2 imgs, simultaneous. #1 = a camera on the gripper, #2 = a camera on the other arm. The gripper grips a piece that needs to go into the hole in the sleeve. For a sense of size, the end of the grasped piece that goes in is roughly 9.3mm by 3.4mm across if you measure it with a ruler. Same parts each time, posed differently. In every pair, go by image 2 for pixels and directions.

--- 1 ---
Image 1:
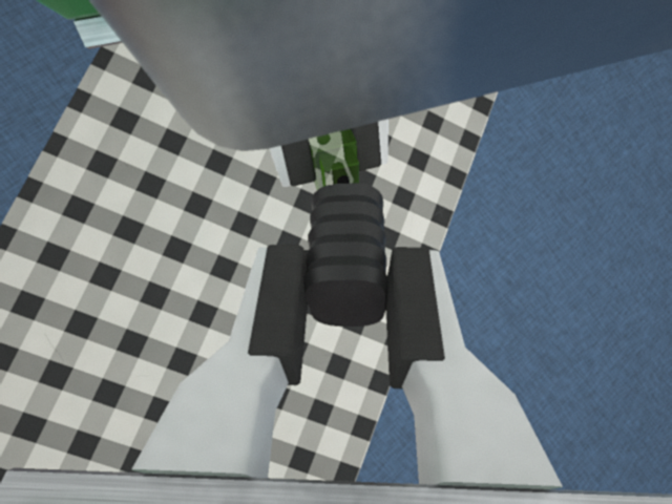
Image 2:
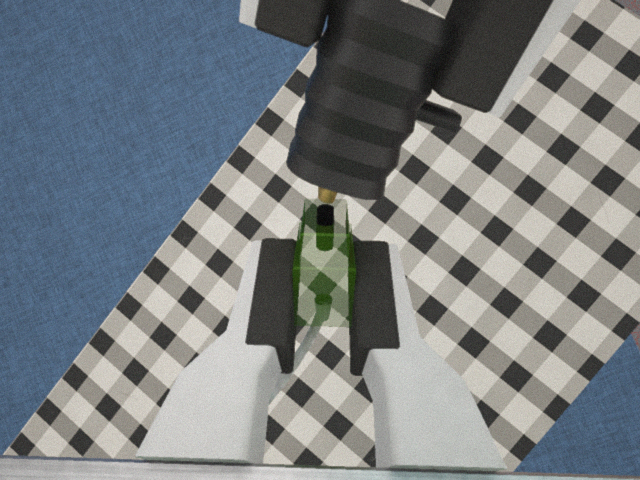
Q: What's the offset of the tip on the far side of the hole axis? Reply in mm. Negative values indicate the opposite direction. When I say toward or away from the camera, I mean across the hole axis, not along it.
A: 0.0

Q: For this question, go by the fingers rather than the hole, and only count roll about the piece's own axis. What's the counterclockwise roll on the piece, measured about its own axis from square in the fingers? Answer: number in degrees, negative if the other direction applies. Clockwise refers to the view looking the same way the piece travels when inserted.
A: 4

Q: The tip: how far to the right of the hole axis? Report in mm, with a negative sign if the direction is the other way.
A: -0.1

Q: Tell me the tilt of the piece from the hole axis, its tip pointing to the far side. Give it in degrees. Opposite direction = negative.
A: 0

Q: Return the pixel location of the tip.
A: (325, 192)

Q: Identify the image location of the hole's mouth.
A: (325, 214)

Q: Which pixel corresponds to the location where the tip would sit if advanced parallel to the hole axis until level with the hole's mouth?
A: (325, 214)

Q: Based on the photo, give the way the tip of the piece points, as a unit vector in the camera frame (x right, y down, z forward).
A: [-0.30, 0.79, 0.53]

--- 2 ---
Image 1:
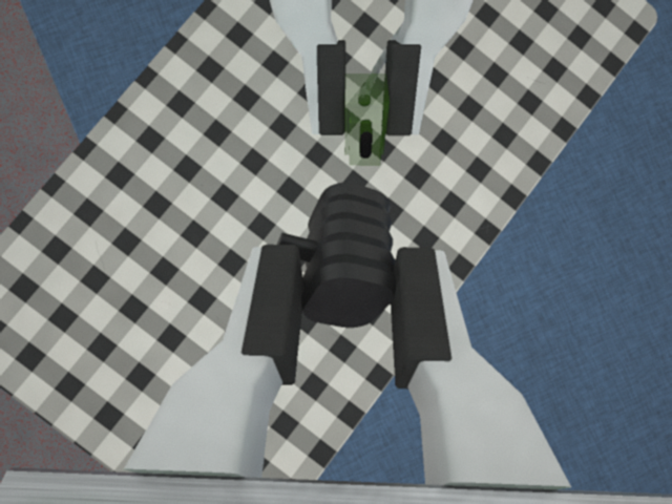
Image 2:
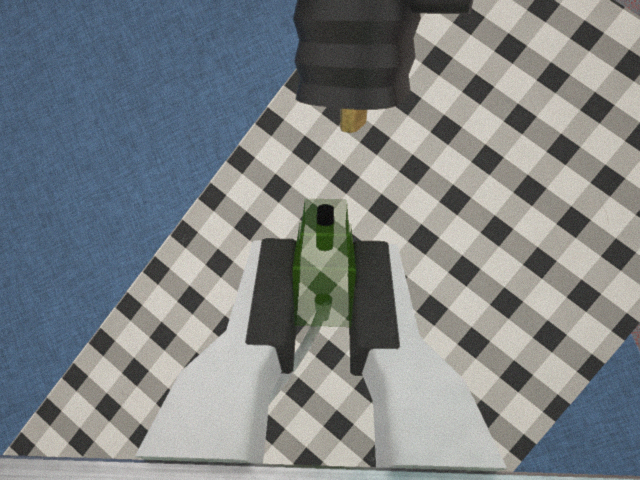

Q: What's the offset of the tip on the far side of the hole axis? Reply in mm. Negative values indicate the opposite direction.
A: 6.5

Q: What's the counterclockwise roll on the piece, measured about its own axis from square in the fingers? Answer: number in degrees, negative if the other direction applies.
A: -22

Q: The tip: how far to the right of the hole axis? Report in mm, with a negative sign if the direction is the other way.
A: 4.9

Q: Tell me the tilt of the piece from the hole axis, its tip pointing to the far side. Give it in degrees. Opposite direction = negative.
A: 0

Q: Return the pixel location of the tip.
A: (353, 126)

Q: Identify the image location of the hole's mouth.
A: (325, 214)

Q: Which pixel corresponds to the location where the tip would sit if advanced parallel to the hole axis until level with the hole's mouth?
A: (348, 201)

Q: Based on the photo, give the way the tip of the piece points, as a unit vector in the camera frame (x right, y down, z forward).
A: [-0.01, 0.83, 0.55]

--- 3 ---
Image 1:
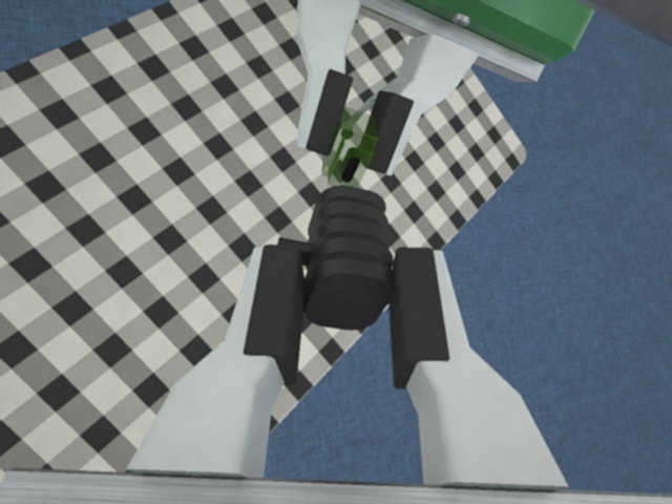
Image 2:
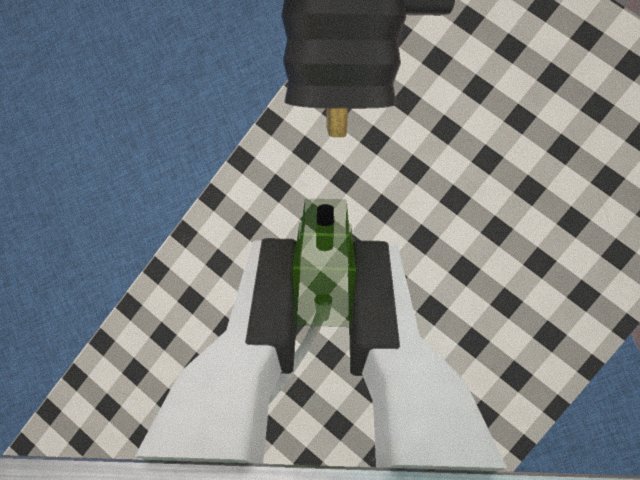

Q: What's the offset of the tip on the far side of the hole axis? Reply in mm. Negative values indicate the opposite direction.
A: 2.3

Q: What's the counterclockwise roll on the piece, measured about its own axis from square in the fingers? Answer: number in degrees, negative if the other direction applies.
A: -16

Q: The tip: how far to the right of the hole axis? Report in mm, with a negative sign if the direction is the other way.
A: 1.6

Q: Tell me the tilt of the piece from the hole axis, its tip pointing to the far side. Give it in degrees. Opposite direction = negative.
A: -4

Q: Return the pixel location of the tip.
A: (336, 132)

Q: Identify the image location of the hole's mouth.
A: (325, 214)

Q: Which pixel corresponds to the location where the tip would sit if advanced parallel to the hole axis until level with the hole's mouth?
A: (333, 209)

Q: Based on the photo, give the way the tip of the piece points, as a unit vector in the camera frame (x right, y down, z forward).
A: [-0.01, 0.87, 0.49]

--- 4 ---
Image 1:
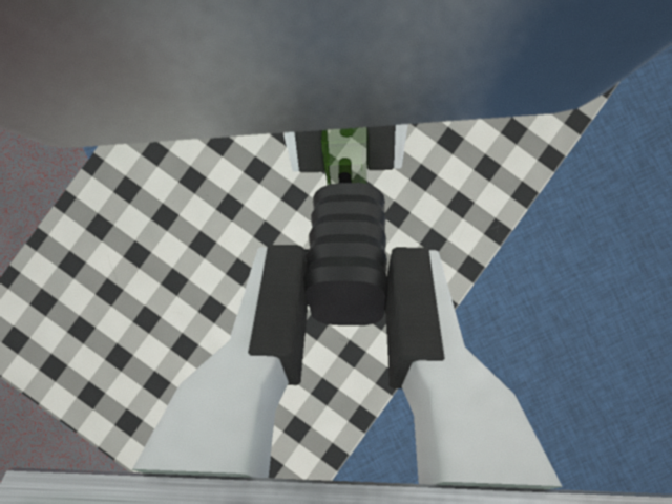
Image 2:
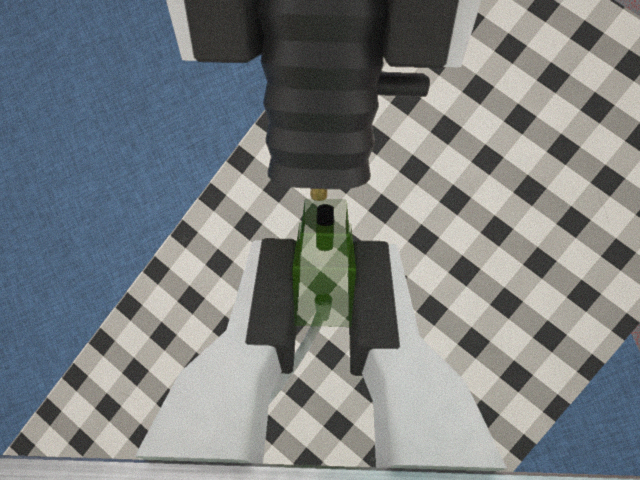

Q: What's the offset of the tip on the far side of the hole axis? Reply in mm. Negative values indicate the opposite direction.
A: 0.4

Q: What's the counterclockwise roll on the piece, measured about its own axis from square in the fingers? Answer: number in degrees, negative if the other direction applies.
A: 3

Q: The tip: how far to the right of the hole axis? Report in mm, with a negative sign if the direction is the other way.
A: -1.4

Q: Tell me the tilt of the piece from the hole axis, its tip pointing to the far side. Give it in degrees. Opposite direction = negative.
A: 1

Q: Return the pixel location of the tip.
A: (319, 190)

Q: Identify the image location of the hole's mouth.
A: (325, 214)

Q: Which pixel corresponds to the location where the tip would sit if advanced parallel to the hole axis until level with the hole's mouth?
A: (318, 213)

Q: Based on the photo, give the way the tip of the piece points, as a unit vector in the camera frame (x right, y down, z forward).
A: [-0.03, 0.83, 0.56]

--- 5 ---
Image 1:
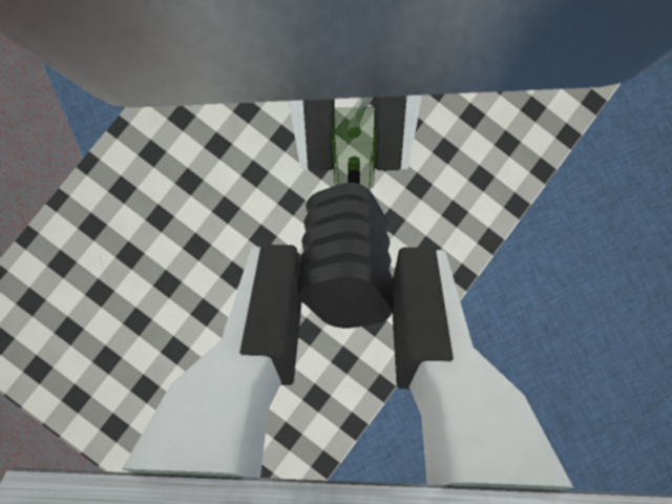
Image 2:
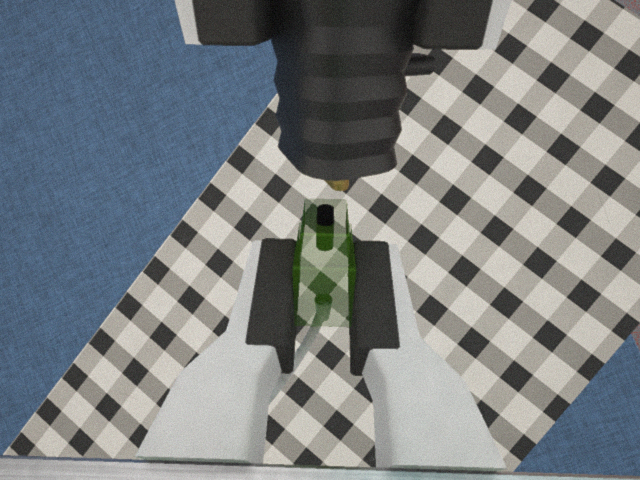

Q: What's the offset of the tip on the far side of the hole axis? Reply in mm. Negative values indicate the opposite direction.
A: 0.7

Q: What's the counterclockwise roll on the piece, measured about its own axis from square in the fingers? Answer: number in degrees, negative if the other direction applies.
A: 26

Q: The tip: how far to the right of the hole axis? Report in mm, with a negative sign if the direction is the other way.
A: 1.4

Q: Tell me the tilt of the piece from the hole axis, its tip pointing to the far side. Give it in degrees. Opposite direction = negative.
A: 2

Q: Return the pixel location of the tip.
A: (333, 181)

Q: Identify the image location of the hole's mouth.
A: (325, 214)

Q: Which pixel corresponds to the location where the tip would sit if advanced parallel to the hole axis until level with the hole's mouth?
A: (332, 213)

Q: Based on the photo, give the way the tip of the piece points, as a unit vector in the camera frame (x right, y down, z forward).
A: [-0.01, 0.82, 0.57]

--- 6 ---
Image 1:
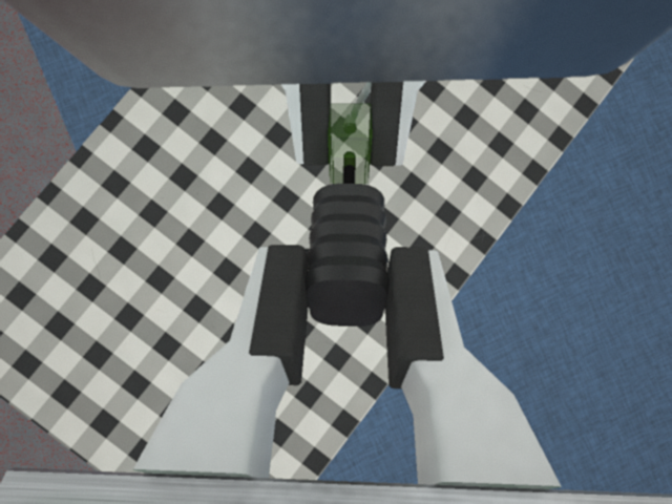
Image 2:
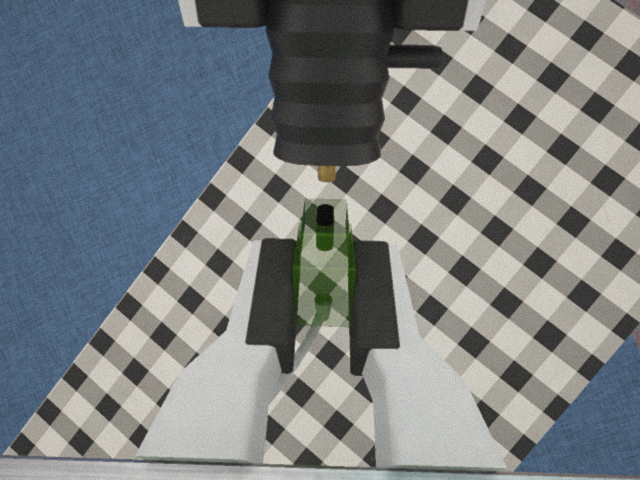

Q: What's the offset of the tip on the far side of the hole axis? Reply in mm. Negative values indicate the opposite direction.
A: 0.0

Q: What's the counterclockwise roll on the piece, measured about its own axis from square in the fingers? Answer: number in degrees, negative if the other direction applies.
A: 0

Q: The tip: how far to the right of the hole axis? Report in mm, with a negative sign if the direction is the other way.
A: 0.0

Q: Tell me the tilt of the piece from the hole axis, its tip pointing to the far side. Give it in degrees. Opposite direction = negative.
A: 0

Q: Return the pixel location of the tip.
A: (326, 173)

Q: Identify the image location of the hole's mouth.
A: (325, 214)

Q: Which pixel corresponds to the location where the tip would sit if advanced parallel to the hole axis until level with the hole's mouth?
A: (325, 214)

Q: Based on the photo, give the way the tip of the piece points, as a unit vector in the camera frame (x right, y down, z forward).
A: [-0.01, 0.84, 0.55]
